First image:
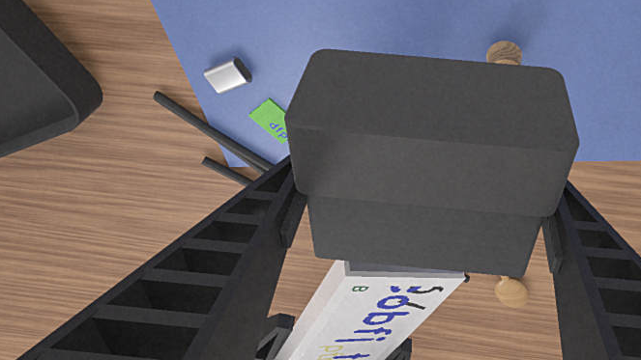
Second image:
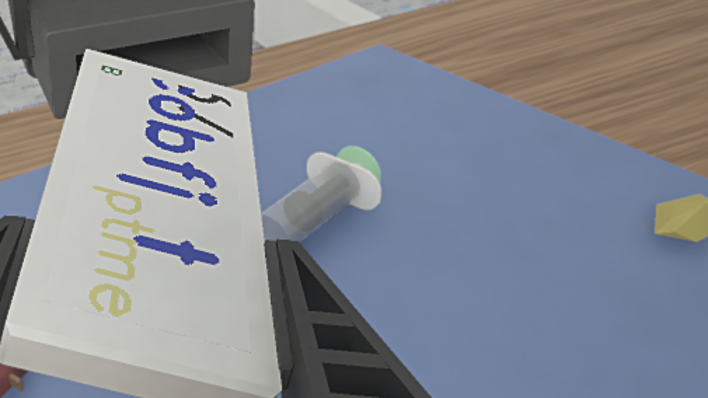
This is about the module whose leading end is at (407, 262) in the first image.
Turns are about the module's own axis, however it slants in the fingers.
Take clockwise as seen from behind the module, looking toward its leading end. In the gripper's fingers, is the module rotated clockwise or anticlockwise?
clockwise
